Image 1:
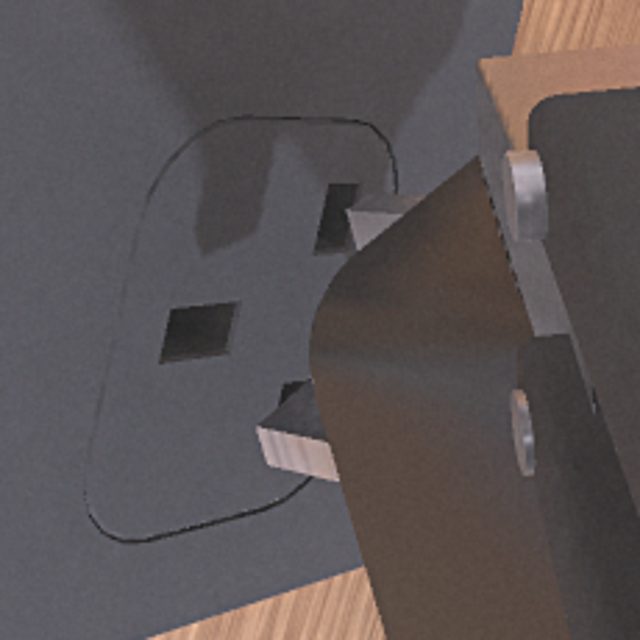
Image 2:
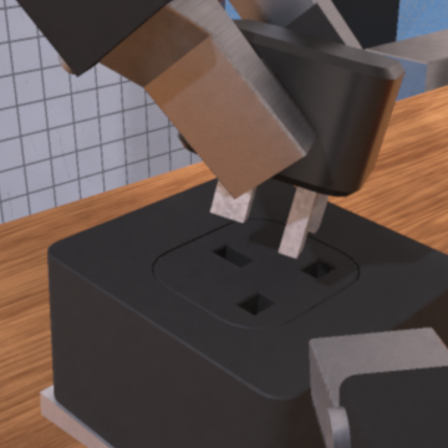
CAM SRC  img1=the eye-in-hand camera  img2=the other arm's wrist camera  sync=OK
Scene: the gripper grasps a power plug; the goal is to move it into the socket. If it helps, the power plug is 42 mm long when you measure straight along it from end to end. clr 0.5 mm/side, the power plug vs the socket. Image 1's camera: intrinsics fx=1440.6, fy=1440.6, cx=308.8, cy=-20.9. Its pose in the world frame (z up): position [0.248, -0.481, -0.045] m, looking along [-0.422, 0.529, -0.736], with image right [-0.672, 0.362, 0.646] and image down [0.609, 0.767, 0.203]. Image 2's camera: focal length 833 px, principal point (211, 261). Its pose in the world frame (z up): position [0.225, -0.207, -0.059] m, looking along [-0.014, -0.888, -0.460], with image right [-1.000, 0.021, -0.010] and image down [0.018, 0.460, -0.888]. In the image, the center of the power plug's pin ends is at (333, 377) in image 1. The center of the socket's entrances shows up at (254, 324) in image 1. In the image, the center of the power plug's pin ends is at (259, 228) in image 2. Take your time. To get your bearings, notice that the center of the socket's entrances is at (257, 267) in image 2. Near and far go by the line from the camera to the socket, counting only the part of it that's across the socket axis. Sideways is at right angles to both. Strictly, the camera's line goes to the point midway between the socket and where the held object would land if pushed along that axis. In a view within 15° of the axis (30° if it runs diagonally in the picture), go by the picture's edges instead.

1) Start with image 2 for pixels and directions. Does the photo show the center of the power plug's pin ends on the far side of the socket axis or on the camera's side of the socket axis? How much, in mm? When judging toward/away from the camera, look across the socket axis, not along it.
Camera's side, 1.0 mm
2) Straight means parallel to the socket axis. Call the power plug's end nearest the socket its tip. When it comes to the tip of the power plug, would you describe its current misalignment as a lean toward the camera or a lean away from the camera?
Toward
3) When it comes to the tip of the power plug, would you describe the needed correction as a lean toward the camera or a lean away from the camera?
Away
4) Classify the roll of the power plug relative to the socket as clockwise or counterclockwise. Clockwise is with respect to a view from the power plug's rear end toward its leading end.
Counterclockwise
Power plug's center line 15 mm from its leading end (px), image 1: (460, 399)
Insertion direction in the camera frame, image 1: [-0.72, -0.21, 0.67]
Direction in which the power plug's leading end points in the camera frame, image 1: [-0.75, 0.05, 0.66]
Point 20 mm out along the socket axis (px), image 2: (265, 191)
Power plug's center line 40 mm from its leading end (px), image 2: (309, 51)
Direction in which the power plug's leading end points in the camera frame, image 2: [-0.24, 0.91, 0.34]
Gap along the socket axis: 11.1 mm
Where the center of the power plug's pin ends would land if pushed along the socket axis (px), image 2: (255, 269)
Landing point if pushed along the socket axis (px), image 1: (253, 333)
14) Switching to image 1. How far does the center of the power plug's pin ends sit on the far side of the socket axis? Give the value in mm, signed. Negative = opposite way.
0.6
